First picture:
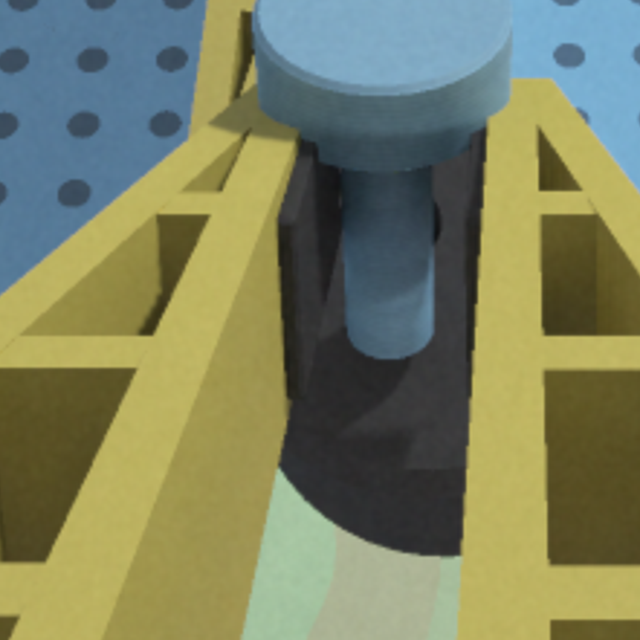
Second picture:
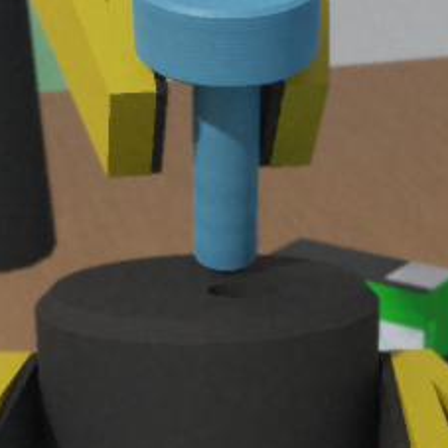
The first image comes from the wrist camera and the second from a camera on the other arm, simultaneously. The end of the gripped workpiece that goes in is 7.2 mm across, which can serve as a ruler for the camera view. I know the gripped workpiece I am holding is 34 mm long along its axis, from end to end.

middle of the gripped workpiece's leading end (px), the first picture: x=390, y=329
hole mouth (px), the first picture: x=397, y=223
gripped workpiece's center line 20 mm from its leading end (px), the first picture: x=385, y=150
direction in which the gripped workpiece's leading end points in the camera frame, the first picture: [0.00, 0.78, 0.62]
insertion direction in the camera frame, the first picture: [0.06, 0.47, 0.88]
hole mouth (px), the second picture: x=242, y=289
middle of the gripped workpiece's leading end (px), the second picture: x=225, y=254
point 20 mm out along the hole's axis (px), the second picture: x=239, y=102
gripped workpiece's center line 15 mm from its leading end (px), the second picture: x=226, y=140
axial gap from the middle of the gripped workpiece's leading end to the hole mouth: 2 mm
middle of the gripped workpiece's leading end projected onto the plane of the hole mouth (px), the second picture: x=226, y=270
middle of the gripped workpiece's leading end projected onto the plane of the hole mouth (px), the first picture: x=392, y=337

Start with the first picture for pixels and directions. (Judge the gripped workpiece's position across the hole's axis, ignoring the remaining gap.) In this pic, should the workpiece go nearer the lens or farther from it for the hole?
Farther

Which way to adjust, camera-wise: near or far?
Far.

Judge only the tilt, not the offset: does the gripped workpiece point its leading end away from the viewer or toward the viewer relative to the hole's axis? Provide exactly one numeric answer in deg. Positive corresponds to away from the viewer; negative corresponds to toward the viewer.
-22

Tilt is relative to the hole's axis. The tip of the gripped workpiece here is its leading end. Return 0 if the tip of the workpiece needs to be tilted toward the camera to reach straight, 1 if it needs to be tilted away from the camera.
1

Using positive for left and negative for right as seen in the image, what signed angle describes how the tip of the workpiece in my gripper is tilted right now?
8°

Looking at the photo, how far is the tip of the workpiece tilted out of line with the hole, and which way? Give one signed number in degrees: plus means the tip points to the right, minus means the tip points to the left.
-8°

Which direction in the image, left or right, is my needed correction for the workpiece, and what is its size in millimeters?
Right, 3 mm

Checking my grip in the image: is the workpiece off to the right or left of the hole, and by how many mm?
Left, 3 mm

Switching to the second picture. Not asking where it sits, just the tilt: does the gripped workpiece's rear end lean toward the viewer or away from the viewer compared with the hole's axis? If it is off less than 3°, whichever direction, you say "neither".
toward

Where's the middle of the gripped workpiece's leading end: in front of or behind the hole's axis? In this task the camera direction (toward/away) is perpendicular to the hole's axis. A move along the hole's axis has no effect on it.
behind
